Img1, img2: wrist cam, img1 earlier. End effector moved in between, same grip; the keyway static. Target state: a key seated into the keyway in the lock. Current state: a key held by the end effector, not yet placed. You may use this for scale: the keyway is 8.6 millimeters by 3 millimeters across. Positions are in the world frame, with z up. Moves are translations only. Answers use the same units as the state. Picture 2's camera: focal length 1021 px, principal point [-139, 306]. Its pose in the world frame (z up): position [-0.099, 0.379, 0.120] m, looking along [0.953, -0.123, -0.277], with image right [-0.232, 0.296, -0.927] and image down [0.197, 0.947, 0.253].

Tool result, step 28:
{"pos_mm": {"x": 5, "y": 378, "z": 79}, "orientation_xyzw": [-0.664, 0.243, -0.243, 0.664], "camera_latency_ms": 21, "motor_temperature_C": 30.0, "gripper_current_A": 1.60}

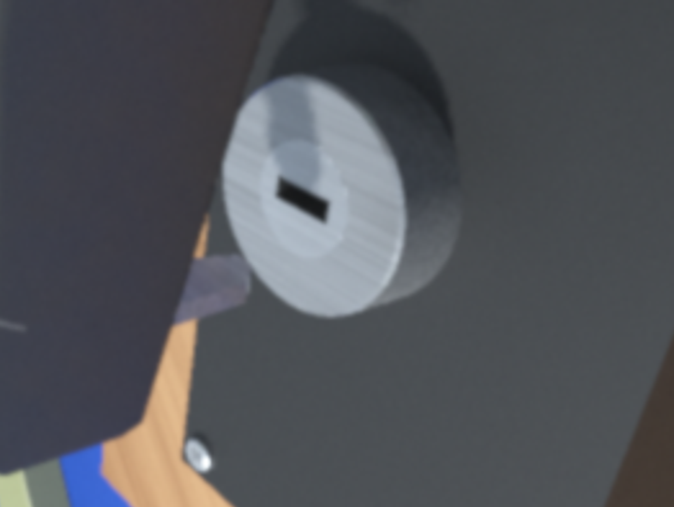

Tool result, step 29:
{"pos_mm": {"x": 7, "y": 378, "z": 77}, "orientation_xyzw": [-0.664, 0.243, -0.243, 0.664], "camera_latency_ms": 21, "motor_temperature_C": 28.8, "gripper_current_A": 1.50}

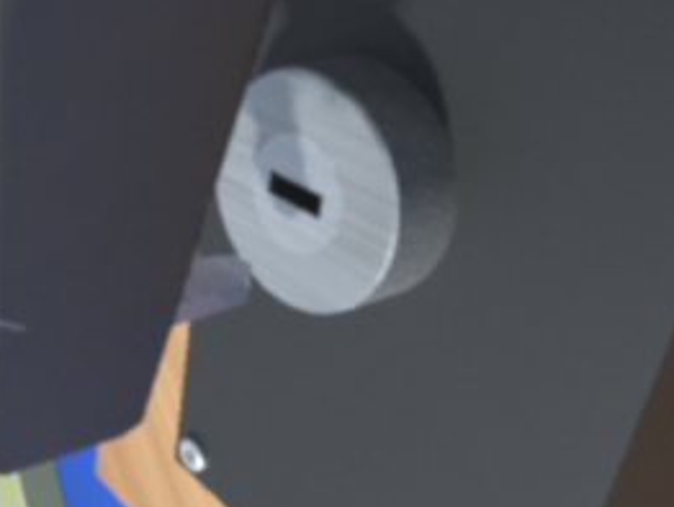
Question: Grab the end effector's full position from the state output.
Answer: {"x": 7, "y": 378, "z": 77}
